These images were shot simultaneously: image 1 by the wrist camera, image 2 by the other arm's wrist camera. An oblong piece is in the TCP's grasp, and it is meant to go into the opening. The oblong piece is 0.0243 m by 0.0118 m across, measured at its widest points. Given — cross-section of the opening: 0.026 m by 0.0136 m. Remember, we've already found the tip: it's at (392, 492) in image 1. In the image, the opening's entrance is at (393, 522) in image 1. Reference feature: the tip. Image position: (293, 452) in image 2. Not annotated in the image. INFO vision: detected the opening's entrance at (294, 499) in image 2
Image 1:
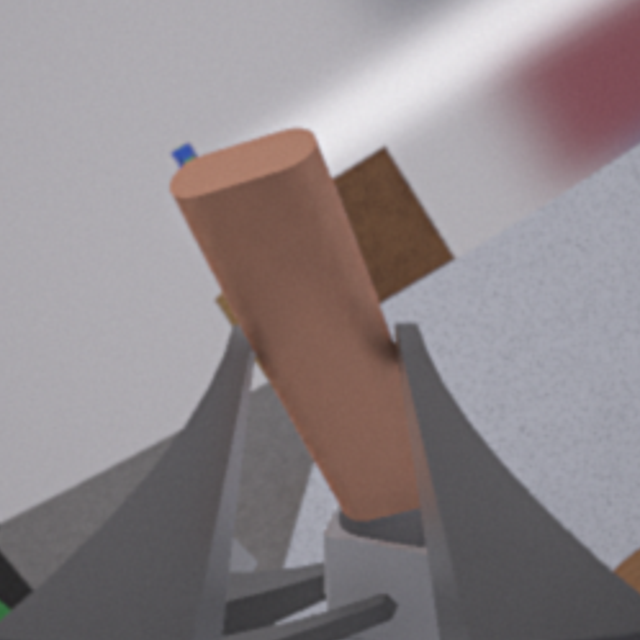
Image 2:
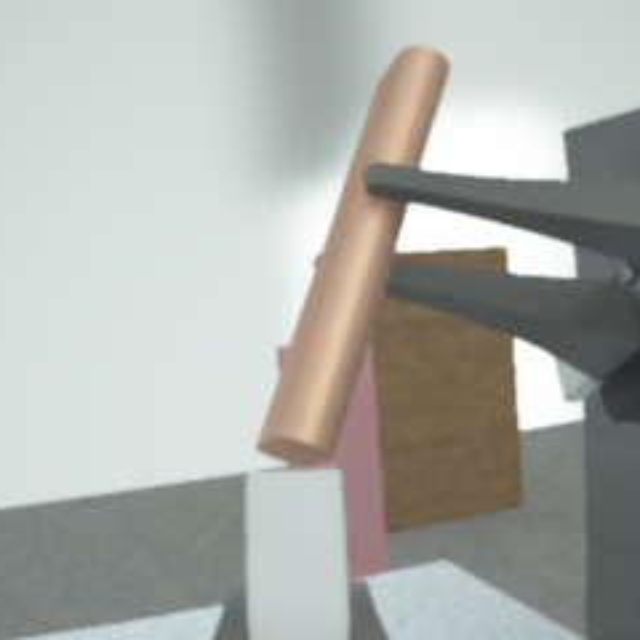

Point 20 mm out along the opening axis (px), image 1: (394, 455)
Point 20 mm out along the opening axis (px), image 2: (291, 402)
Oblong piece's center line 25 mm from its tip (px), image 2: (330, 334)
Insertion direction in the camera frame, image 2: [0.04, 0.91, -0.42]
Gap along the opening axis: 9 mm
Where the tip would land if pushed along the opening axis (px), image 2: (294, 498)
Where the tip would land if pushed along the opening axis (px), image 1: (392, 522)
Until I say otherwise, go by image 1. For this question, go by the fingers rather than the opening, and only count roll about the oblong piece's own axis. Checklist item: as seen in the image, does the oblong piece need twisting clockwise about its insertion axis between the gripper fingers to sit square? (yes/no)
Yes
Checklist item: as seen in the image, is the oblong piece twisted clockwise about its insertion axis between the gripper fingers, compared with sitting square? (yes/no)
No
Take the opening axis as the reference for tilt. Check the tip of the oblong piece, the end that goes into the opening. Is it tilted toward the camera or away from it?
Away from it
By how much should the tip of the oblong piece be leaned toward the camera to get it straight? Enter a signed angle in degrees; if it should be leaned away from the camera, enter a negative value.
16°
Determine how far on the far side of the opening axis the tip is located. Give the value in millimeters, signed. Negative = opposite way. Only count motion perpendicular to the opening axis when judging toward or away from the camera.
0
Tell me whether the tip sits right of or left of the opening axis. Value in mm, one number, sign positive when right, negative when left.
0
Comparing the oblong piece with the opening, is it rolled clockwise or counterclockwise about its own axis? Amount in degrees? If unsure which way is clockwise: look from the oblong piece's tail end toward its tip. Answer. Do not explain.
19° counterclockwise
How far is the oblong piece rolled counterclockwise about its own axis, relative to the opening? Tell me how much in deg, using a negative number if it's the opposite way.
19
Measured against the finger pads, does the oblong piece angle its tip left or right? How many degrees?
17° right
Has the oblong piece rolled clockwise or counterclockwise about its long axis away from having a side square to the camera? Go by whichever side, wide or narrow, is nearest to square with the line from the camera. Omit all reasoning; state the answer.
Clockwise
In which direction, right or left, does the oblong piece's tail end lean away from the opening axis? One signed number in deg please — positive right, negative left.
-15
